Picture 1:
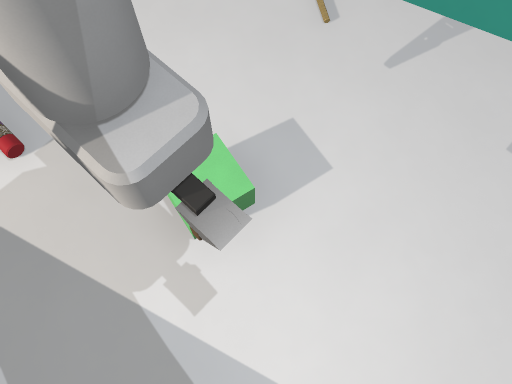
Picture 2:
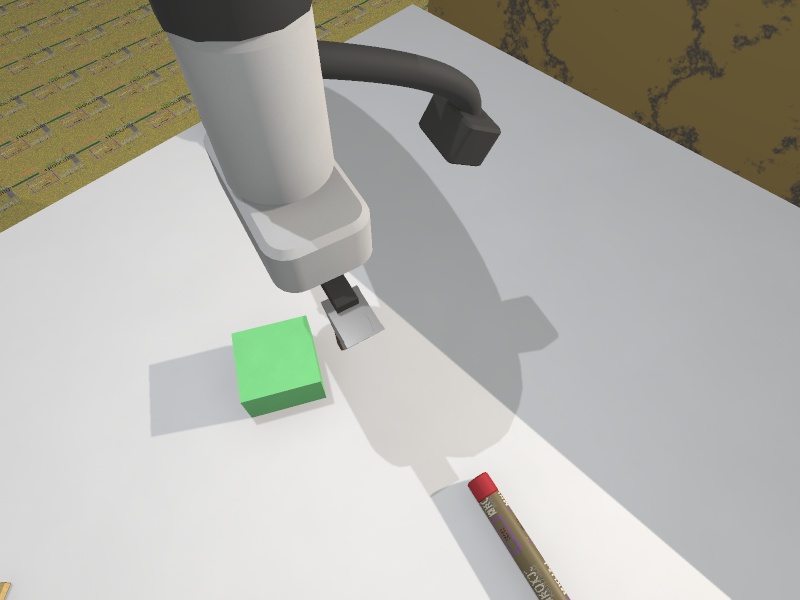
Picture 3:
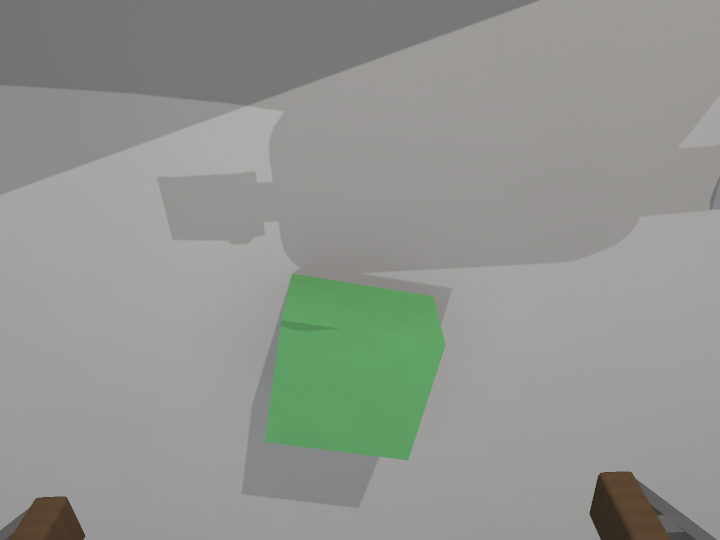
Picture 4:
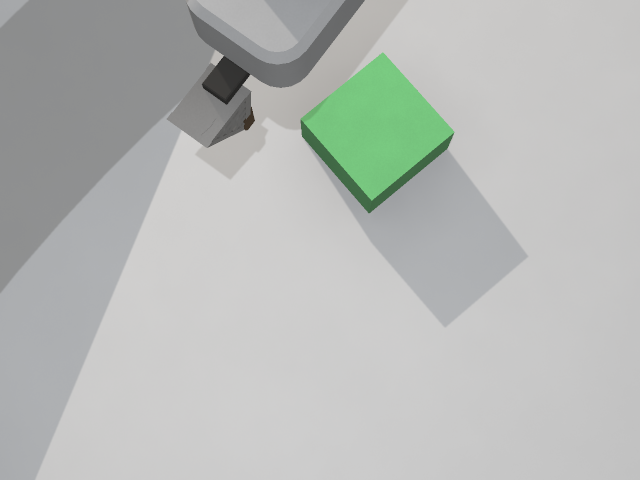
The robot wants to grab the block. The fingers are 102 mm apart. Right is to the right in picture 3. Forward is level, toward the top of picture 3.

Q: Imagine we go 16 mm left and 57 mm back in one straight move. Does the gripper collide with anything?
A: No
